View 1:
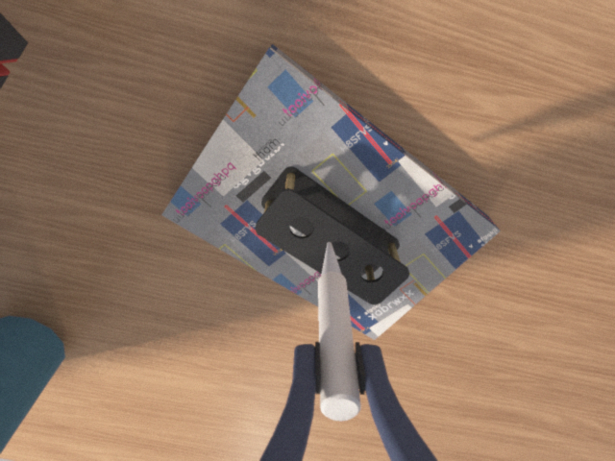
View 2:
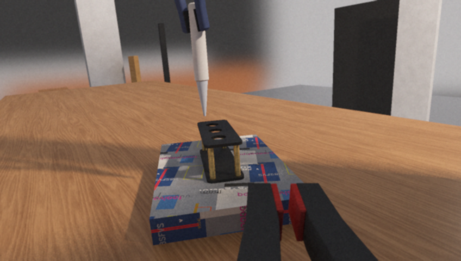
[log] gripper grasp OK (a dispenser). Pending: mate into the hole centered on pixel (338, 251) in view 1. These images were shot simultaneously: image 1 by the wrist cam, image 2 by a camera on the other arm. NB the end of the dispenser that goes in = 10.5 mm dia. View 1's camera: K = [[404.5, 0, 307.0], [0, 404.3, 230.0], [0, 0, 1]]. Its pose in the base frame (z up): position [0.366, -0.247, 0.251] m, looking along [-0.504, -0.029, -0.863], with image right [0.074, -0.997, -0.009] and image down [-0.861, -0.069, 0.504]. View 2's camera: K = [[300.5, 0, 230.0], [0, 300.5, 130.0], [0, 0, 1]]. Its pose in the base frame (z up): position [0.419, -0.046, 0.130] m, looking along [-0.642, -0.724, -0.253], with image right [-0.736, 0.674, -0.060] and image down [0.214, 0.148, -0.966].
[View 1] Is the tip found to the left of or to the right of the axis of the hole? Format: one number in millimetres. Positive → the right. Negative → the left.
-4.3

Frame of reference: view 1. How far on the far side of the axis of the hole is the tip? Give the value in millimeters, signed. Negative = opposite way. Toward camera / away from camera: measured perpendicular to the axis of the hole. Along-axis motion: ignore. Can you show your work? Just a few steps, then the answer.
View 1: tip at (329, 243), hole at (338, 251)
View 2: tip at (204, 115), hole at (215, 130)
Let g be the gap along the axis, d the offset away from view 1's camera, and s the offset to the right in view 1
s ≈ -4.3 mm
In view 1 it looks -4.6 mm out along the axis: 0.55 g + 0.83 d + 0.01 s = -4.6
In view 2 it looks 14.2 mm out along the axis: 0.97 g + 0.19 d + 0.16 s = 14.2
Solving: g = 18.9 mm, d = -18.0 mm
Answer: -18.0

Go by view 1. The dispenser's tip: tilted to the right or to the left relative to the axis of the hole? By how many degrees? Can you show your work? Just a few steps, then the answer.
Tip at (329, 243)
50 mm back along its center line: (333, 308)
If it were straight, that would be at (333, 308)
The difference has a component of 0.0 px to the right
At about 2.45 px/mm, that's 0.0 / 2.45 = 0.0 mm
Its back end leans asin(0.0 / 50) = 0° that way
Answer: 0°

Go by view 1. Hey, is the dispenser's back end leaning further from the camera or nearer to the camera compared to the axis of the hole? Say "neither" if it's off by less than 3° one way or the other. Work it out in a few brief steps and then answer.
If it were straight, the dispenser would be seen about 32° from end-on
It's seen about 32° from end-on
Its back end leans 32 - 32 = 0°
Answer: neither
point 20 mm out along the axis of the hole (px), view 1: (340, 272)
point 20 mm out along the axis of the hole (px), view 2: (213, 110)
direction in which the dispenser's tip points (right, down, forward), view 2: [0.06, 0.97, 0.25]
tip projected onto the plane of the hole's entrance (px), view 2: (206, 135)
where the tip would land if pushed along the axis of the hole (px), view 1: (328, 225)
